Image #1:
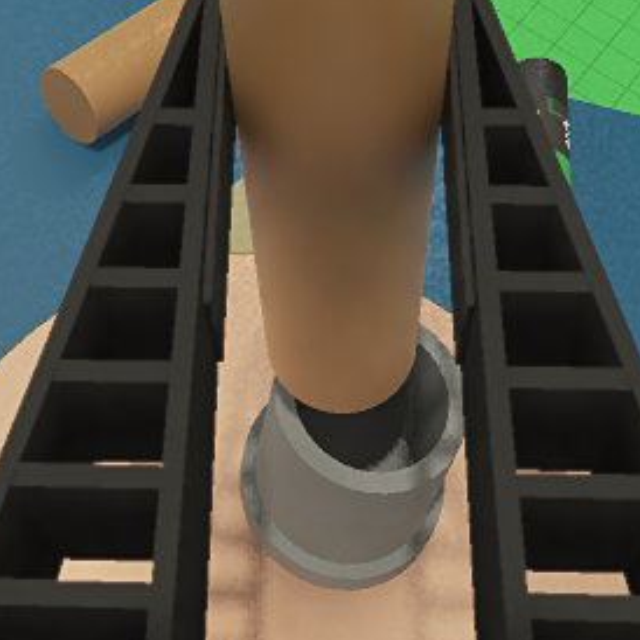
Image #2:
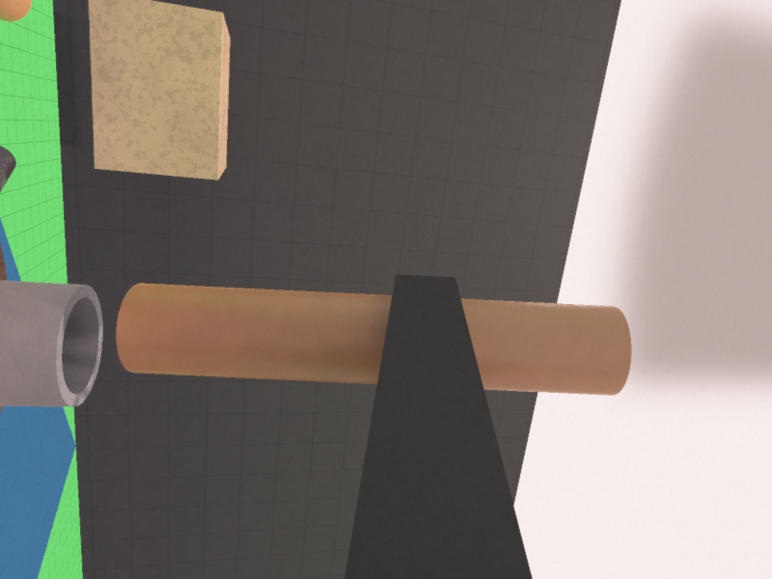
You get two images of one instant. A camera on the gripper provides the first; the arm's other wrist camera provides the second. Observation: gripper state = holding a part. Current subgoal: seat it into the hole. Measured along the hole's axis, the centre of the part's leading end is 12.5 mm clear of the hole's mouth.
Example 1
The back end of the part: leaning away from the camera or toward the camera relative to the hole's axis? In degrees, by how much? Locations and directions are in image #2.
toward, 10°

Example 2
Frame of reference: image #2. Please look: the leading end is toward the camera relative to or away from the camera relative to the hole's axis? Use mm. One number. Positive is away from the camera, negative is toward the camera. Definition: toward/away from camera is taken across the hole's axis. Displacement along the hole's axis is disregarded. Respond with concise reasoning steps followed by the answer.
Image #2: leading end at (138, 327), hole at (82, 345)
Image #1: leading end at (341, 337), hole at (371, 394)
Let g be the gap along the axis, d the offset away from image #2's camera, and s the offset downward in image #2
s ≈ -4.3 mm
In image #2 it looks 10.4 mm out along the axis: 0.95 g + 0.32 d + 0.01 s = 10.4
In image #1 it looks -6.1 mm across the axis (right is positive): 0.62 d + 0.79 s = -6.1
Solving: g = 12.5 mm, d = -4.4 mm
Final answer: -4.4

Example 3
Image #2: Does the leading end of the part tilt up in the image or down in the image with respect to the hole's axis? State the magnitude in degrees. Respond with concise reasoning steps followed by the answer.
Leading end at (138, 327)
50 mm back along its center line: (366, 338)
If it were straight, that would be at (364, 336)
The difference has a component of 2.3 px down in the image
At about 4.4 px/mm, that's 2.3 / 4.4 = 0.5 mm
Its back end leans asin(0.5 / 50) = 1° that way, so its leading end points up in the image
Final answer: up, 1°
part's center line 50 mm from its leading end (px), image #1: (338, 144)
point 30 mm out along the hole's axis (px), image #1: (411, 282)
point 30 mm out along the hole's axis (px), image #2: (222, 350)
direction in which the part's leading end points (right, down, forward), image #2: [-1.00, -0.05, 0.00]
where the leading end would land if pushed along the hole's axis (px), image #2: (76, 325)
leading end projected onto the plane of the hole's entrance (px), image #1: (328, 381)

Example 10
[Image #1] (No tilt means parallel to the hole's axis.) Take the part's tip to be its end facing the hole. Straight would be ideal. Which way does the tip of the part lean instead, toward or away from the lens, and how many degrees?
Away from the lens, 8°

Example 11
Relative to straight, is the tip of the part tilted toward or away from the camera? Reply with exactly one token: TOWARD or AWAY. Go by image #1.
AWAY
